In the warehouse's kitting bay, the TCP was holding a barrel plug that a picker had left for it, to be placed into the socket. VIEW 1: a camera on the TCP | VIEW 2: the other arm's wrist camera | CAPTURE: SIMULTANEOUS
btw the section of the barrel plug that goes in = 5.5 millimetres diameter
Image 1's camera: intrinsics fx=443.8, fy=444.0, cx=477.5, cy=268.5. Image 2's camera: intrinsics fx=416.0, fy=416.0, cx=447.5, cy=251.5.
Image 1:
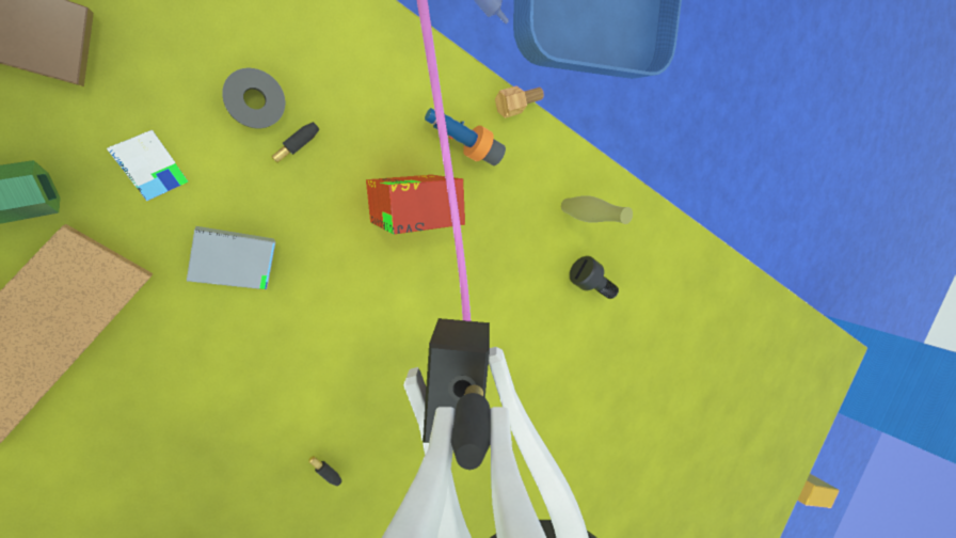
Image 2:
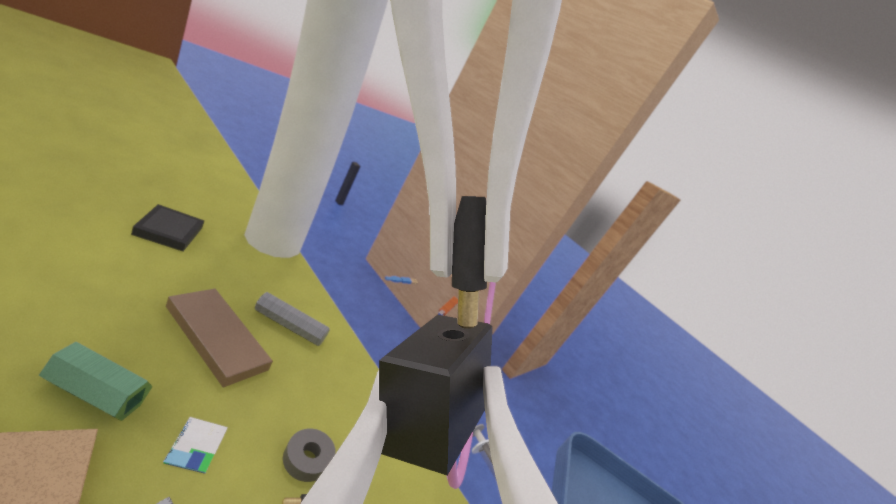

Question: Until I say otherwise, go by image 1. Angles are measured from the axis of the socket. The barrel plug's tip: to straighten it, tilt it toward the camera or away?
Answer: Toward, by 3°.

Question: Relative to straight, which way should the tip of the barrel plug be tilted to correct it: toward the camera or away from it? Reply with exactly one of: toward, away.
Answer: toward

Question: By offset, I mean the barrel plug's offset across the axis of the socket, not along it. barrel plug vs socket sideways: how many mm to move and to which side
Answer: 3.7 mm, left

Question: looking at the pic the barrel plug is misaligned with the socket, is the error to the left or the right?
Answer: to the right
